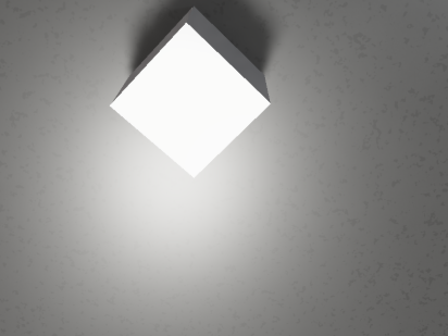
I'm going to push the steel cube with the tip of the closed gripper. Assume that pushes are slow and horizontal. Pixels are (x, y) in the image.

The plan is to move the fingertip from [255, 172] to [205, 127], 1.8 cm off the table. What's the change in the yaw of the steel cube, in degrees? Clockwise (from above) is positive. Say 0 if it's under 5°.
14
